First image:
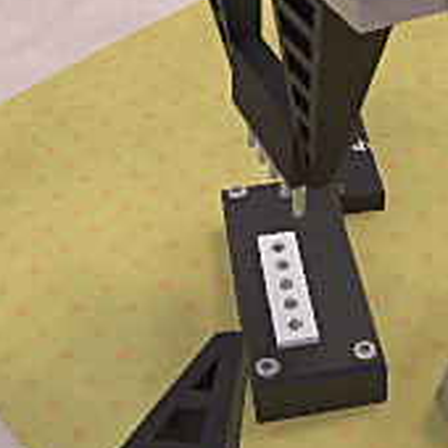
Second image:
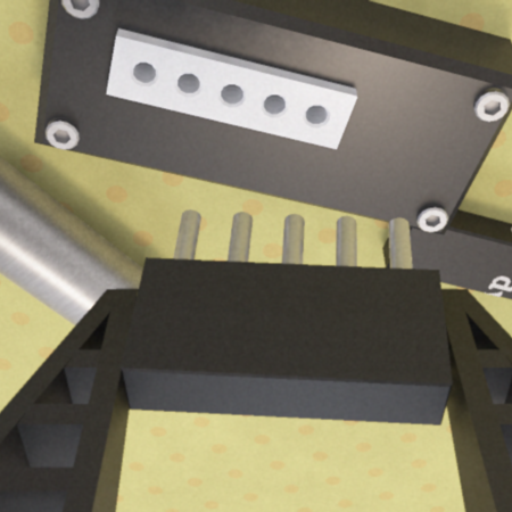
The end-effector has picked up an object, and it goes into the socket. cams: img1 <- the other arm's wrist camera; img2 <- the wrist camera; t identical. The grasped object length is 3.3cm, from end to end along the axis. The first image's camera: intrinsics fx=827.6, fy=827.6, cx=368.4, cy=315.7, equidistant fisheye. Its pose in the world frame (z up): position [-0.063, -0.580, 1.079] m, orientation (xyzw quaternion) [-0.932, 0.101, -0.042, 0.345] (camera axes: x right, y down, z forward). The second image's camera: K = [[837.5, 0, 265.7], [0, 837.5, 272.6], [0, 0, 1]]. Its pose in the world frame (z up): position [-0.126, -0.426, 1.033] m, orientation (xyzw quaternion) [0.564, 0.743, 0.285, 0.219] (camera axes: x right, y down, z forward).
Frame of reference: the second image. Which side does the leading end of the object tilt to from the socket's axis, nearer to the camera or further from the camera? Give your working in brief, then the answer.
Leading end at [294, 221]
30 mm back along its center line: [285, 377]
If it were straight, that would be at [299, 367]
The difference has a component of 11.0 px further from the camera
At about 5.14 px/mm, that's 11.0 / 5.14 = 2.1 mm
Its tail end leans asin(2.1 / 30) = 4° that way, so its leading end points nearer to the camera
So: nearer
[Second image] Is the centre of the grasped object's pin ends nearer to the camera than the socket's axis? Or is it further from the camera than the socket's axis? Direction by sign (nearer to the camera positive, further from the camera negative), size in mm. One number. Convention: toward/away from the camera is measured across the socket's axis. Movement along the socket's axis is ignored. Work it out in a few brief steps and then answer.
The second image: leading end at [294, 221], socket at [232, 95]
The first image: leading end at [274, 176], socket at [286, 283]
Let g be the gap along the axis, d the offset away from the second image's camera, and s the offset to the right in the second image
s ≈ 10.7 mm
In the second image it looks 18.3 mm out along the axis: 0.5 g + 0.86 d - 0.06 s = 18.3
In the first image it looks -0.6 mm across the axis (right is positive): 0.94 d - 0.33 s = -0.6
Solving: g = 32.5 mm, d = 3.1 mm
So: -3.1
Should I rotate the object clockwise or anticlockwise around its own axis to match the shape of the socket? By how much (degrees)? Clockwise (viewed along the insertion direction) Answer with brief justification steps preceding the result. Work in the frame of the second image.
Across its leading end, its midline runs from [181, 216] to [408, 225]
Matched to the socket, that would run from [183, 193] to [400, 247]
So it's rolled about 16° anticlockwise
So: 16° clockwise
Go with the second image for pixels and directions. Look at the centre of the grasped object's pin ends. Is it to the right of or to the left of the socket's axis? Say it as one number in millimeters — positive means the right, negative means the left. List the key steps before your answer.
Leading end at [294, 221], socket at [232, 95]
Gap along the axis ≈ 32.1 mm
Pushed straight in, it lands at [290, 111]
Its miss has a component of 58.8 px to the right
Scale that way ≈ 5.51 px/mm
Offset = 58.8 / 5.51 = 10.7 mm
So: 10.7
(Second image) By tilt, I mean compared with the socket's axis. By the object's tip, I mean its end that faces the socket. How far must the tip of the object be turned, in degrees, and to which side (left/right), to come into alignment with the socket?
3 degrees, left
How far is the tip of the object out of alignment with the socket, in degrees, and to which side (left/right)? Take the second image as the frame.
3 degrees, right
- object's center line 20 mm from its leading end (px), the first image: [275, 119]
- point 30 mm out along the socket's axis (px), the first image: [279, 208]
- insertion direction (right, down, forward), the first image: [-0.01, 0.65, 0.76]
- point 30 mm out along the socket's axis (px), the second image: [225, 195]
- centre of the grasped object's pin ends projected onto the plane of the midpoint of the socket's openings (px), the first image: [281, 257]
